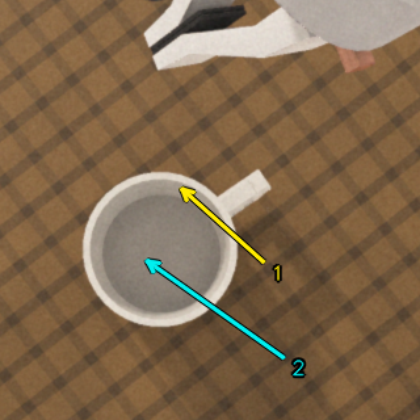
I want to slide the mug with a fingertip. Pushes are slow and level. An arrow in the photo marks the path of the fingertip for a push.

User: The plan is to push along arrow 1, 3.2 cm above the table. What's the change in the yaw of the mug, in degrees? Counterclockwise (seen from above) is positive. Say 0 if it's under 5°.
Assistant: 44
